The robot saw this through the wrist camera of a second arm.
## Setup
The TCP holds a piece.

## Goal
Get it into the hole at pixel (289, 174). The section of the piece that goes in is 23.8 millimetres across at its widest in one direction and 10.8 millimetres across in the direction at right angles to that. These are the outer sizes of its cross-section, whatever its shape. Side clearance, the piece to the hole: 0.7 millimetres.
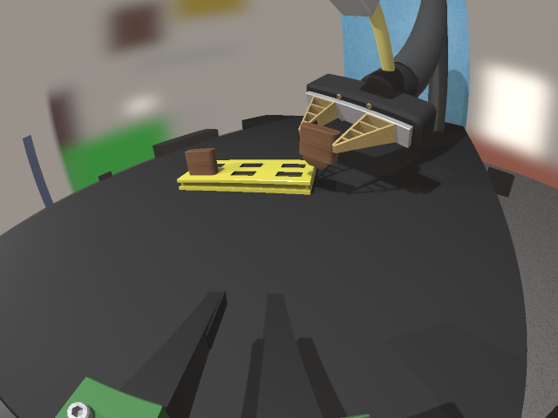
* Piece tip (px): (317, 165)
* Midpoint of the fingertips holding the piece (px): (316, 140)
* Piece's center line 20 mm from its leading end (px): (318, 145)
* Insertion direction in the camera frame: [0.06, 0.87, 0.50]
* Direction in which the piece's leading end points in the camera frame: [0.01, 0.76, 0.65]
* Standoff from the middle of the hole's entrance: 12 mm
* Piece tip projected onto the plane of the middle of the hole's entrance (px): (316, 178)
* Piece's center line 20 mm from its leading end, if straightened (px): (316, 143)
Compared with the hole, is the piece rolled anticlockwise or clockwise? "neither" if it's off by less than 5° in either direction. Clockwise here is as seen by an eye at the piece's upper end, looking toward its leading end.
Clockwise
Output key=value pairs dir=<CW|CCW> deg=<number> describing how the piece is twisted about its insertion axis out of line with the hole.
dir=CW deg=25
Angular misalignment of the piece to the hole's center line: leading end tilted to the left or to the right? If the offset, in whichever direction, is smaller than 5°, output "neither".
neither
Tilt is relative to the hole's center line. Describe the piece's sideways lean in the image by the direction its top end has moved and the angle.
Right, 4°
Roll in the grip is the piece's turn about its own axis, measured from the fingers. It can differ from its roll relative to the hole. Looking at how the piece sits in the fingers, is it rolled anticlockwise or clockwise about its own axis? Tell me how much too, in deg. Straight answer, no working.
Anticlockwise, 15°
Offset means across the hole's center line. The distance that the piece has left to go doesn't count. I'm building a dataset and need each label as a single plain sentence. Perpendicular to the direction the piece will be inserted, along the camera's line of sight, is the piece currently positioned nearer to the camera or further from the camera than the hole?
It is positioned nearer to the camera.
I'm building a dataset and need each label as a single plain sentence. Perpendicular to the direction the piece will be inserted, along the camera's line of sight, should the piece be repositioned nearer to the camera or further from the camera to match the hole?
It should be repositioned further from the camera.
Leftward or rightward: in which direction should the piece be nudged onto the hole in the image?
Leftward
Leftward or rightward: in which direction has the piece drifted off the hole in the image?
Rightward
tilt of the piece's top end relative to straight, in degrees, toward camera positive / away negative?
+11°
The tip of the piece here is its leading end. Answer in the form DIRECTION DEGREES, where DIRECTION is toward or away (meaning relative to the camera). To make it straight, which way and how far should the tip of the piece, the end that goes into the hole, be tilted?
toward 11
